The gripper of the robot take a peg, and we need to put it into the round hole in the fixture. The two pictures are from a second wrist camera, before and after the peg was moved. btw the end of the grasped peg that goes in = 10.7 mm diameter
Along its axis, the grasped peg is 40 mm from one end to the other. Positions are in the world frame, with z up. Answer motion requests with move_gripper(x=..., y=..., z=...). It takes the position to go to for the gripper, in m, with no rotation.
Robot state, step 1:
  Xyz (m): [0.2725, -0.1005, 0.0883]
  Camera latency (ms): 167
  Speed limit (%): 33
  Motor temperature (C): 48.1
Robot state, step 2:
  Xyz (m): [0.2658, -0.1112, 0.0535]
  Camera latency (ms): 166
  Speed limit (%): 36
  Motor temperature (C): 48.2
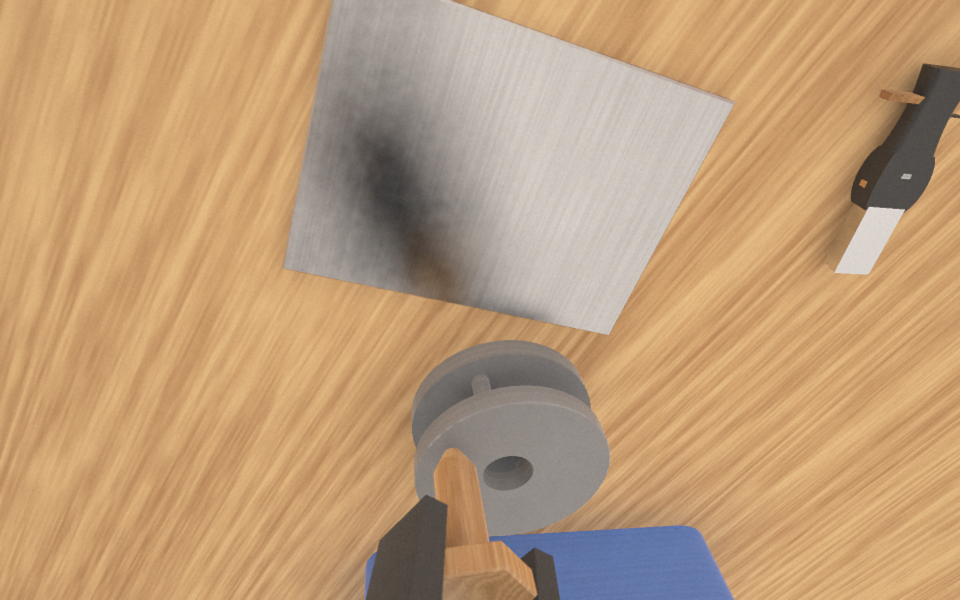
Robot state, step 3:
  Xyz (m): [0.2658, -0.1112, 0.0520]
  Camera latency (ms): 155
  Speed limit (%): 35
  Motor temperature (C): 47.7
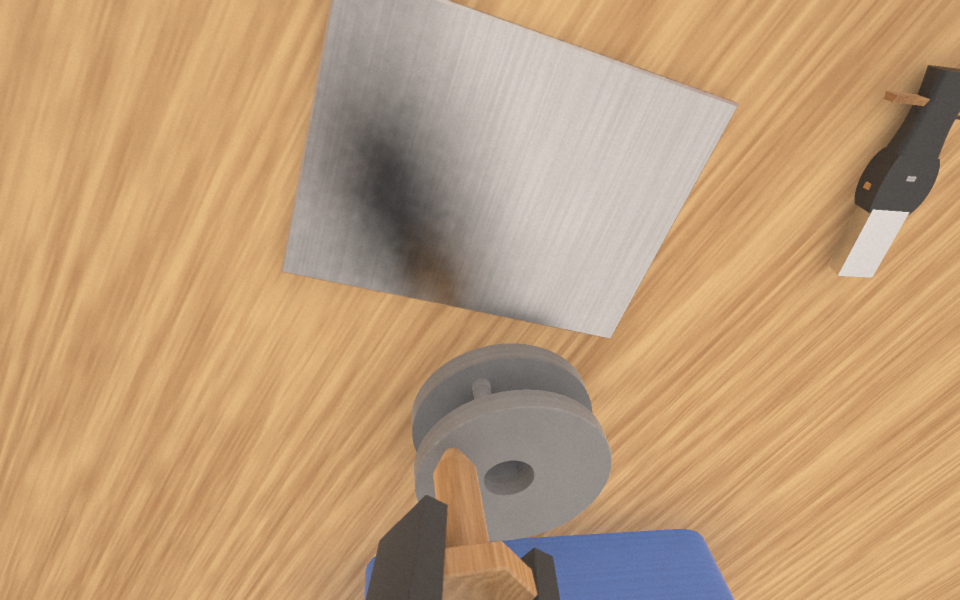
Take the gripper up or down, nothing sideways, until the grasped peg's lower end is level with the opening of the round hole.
move_gripper(x=0.2658, y=-0.1112, z=0.0518)
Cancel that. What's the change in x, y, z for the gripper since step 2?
[0.0000, 0.0000, -0.0015]
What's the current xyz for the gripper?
[0.2658, -0.1112, 0.0520]
